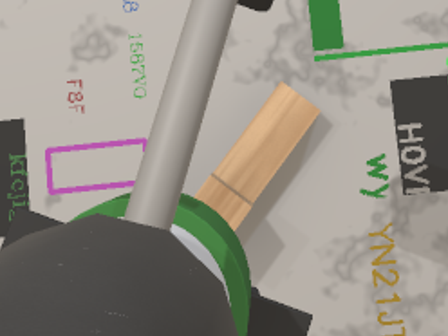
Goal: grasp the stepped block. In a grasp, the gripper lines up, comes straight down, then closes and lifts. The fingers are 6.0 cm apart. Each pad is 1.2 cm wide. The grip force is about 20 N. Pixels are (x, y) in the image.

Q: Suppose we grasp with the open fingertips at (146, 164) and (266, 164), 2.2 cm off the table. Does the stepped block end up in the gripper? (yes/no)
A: no
